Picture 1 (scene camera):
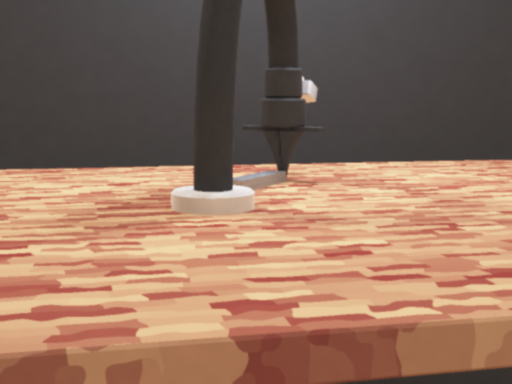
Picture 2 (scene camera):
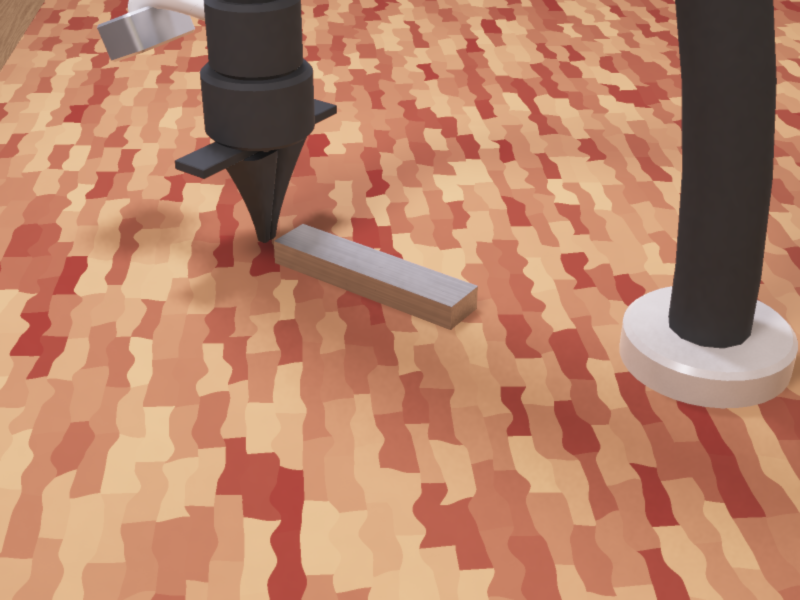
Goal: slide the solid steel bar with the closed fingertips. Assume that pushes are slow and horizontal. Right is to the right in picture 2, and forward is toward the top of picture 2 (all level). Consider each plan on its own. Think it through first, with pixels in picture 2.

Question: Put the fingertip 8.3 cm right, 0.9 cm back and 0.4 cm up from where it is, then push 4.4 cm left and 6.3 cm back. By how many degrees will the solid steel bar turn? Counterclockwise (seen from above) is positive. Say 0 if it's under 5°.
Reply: Center of mass: (372, 274)
Path: (399, 242) to (322, 295)
Looking along the push, its line passes 0.9 cm right of the center of mass.
Pushing on the right turns it counterclockwise.
Answer: 46

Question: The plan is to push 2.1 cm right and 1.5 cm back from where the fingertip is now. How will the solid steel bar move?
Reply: Center of mass: (372, 274)
Path: (266, 239) to (298, 251)
The line of the push goes through the center of mass.
That leaves almost no lever to turn it.
Answer: It slides along with almost no turn.

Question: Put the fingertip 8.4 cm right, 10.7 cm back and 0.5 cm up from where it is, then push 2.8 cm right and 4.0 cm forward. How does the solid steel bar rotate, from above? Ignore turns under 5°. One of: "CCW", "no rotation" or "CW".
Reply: Center of mass: (372, 274)
Path: (401, 326) to (450, 289)
Looking along the push, its line passes 4.8 cm right of the center of mass.
Pushing on the right turns it counterclockwise.
Answer: CCW

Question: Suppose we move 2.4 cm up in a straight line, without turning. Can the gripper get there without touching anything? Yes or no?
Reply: Path of the gripper's tip: (266, 239) to (264, 205)
Height above the table: 0.4 cm to 2.8 cm
Nothing is in the way.
Answer: Yes

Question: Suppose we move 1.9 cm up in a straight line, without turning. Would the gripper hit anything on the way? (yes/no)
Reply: Path of the gripper's tip: (266, 239) to (265, 212)
Height above the table: 0.4 cm to 2.3 cm
Nothing is in the way.
Answer: no
